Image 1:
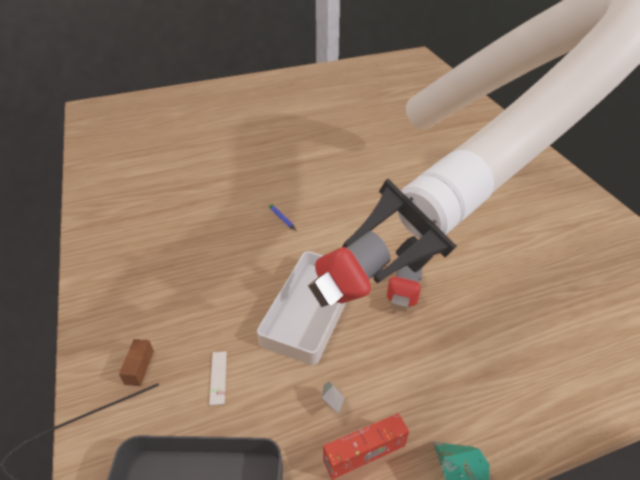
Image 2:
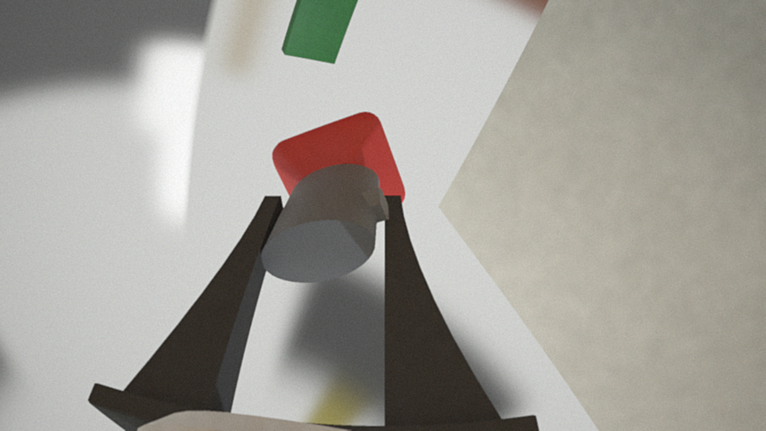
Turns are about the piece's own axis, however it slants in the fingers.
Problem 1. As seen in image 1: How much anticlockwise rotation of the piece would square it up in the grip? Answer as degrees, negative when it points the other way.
19
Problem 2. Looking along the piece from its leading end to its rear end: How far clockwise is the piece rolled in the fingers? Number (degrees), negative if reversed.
19
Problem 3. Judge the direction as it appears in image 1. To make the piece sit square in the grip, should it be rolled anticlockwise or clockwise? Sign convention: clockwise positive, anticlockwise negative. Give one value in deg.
-19
